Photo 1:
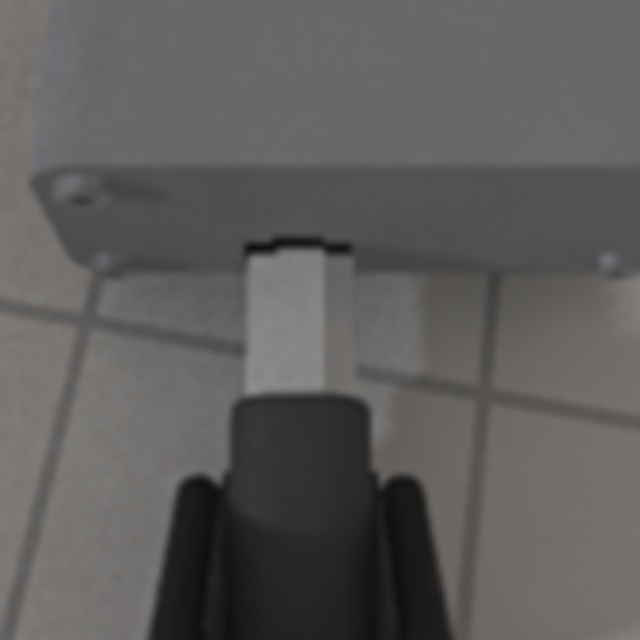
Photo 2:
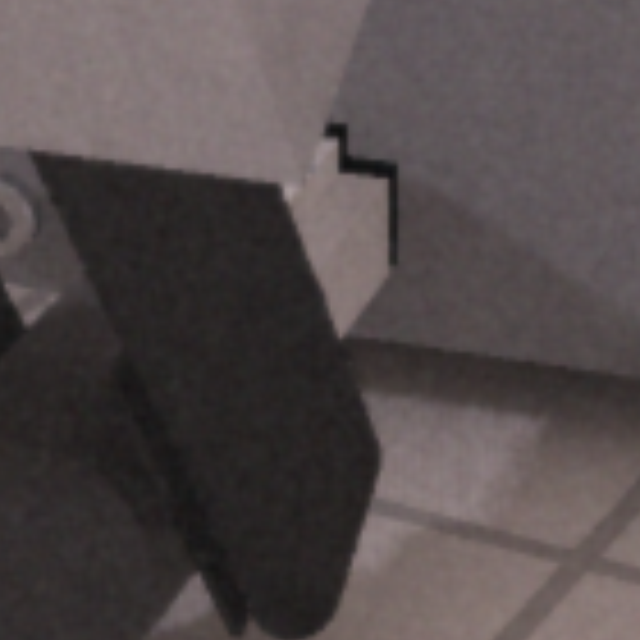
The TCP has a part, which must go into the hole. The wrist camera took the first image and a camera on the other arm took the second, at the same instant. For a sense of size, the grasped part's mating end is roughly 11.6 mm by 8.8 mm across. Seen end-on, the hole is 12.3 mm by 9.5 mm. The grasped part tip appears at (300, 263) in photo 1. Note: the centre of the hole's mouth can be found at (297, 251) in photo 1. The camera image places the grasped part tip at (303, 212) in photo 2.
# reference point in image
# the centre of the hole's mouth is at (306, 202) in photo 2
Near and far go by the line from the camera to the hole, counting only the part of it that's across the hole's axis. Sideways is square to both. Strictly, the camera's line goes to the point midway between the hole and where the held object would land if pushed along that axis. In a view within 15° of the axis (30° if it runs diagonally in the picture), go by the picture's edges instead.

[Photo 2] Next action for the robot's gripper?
It's lined up and straight, so push it straight in.
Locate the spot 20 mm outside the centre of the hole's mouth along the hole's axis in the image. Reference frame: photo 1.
(297, 440)
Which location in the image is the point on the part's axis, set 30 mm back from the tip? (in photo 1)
(300, 562)
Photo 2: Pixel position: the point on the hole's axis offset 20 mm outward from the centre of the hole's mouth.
(187, 346)
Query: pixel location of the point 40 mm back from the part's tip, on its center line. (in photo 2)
(39, 534)
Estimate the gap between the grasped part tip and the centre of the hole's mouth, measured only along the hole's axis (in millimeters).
1.4 mm
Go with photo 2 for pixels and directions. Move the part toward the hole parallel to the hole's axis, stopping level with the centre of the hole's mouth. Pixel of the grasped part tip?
(311, 203)
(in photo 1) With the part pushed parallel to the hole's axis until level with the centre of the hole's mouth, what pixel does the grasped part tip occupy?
(300, 251)
